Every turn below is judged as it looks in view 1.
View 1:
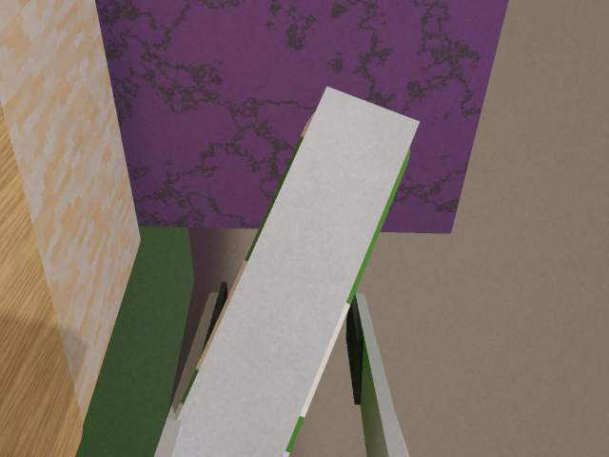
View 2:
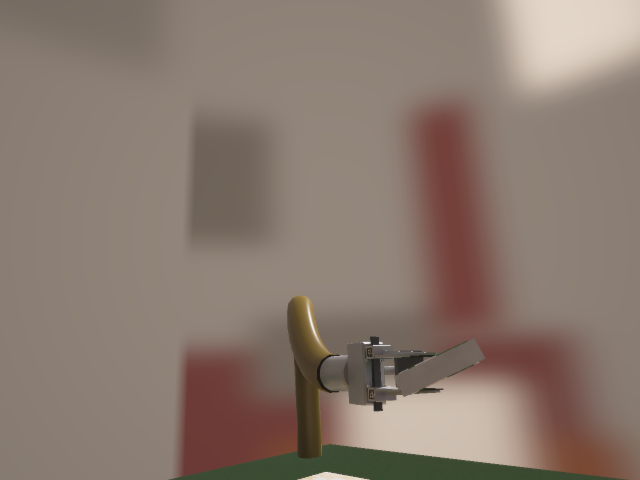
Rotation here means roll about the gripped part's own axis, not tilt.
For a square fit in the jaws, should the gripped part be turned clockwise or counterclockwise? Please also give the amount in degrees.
23° counterclockwise

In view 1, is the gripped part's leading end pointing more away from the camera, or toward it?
away
